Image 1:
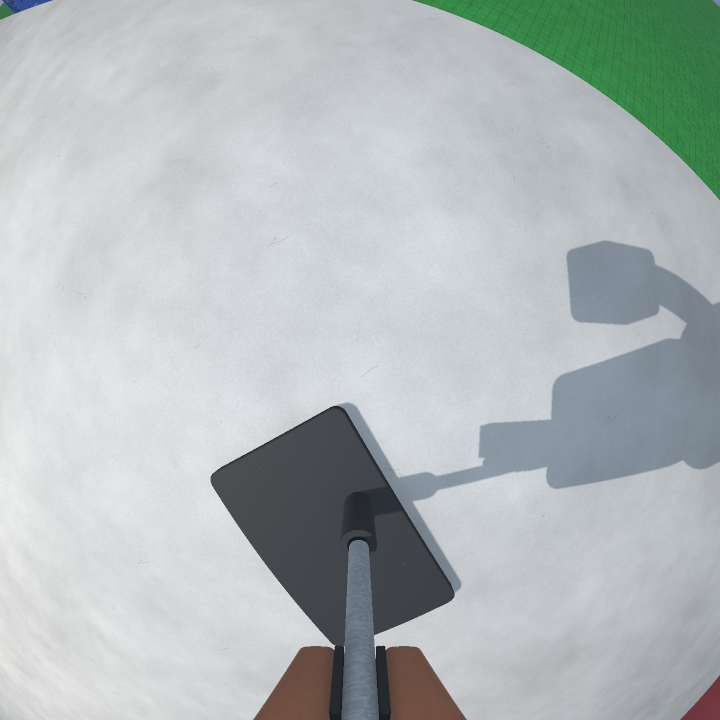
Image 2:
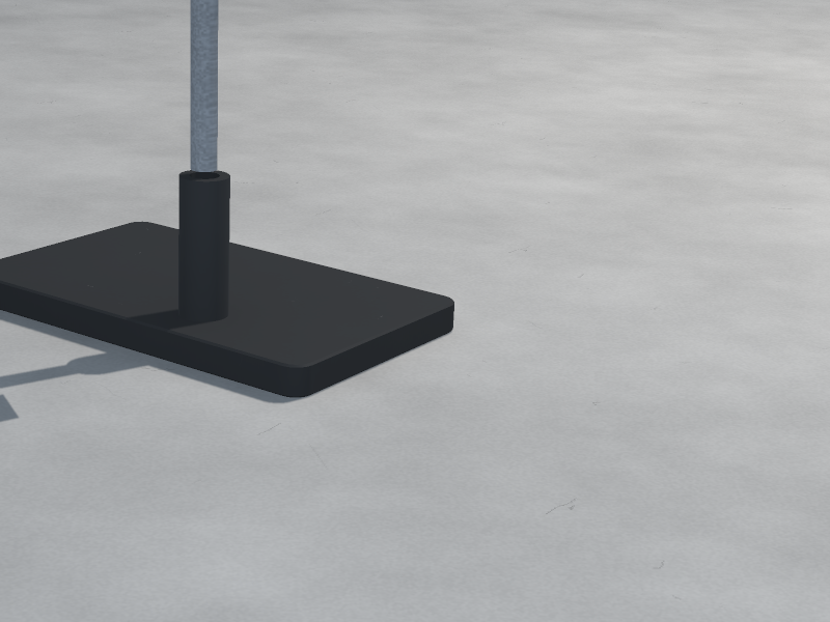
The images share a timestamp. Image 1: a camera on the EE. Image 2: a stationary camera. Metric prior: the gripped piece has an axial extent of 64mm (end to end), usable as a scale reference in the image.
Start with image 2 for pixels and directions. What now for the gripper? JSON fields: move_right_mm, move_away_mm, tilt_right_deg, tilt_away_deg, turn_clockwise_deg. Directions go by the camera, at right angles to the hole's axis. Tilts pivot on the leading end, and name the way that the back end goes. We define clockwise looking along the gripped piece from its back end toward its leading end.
{"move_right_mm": 0.1, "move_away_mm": 0.0, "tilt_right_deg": 0, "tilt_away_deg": 0, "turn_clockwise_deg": 0}

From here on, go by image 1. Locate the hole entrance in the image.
(358, 545)

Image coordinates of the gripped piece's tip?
(358, 548)

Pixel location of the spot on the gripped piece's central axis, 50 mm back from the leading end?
(360, 689)

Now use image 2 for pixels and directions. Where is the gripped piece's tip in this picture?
(204, 168)

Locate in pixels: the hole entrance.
(204, 175)

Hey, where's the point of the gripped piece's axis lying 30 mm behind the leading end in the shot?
(204, 22)

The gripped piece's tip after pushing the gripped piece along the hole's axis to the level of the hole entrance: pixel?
(203, 175)

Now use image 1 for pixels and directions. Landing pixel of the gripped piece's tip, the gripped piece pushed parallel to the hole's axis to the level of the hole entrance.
(358, 545)
